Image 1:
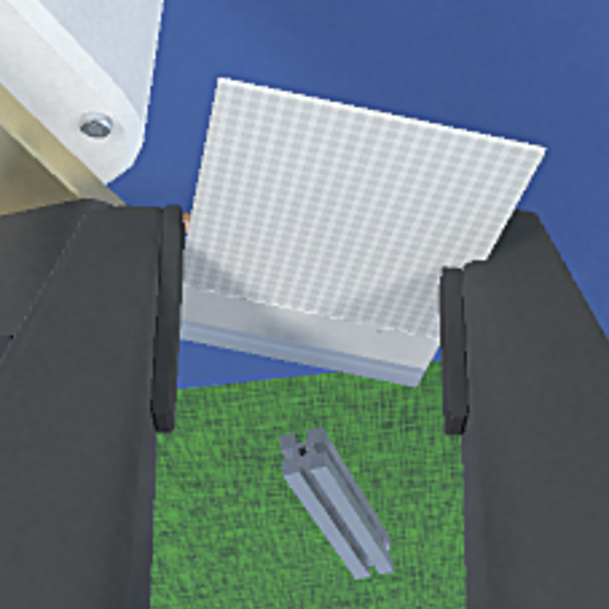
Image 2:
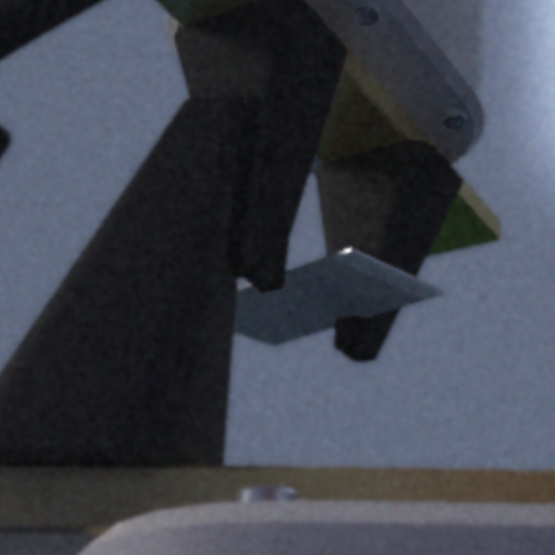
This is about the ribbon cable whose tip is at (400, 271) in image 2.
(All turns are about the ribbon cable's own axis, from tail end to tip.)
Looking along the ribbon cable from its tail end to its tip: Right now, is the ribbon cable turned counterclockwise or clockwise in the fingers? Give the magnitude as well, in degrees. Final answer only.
clockwise, 8°
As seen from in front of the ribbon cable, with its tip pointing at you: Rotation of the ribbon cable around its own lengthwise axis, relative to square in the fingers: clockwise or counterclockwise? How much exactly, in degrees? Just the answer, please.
counterclockwise, 8°
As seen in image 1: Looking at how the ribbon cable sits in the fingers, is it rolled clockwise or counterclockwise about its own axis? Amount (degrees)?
clockwise, 8°
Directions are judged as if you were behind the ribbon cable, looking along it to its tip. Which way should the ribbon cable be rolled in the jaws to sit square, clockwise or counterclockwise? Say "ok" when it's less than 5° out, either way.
counterclockwise
